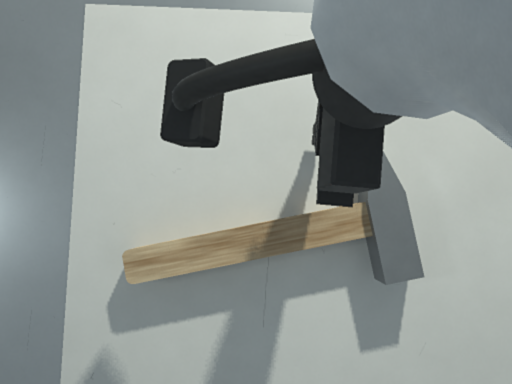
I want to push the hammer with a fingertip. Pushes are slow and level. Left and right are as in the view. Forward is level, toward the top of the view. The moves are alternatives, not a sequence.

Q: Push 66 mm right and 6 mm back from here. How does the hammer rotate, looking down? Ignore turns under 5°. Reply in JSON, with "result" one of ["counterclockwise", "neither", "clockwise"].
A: {"result": "clockwise"}

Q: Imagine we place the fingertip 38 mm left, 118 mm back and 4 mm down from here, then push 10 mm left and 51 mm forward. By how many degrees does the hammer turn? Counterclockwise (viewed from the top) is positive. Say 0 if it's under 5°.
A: -25

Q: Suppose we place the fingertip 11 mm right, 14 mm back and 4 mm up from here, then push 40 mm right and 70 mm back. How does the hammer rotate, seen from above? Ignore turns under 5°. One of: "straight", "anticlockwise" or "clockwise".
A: straight

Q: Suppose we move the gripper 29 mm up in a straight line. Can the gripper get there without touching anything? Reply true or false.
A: true

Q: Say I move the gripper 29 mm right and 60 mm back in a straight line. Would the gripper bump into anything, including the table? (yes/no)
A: yes

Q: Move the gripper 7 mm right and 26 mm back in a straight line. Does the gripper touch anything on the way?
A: No

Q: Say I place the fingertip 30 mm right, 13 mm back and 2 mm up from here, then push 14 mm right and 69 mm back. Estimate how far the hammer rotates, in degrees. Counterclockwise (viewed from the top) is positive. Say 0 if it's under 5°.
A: 0
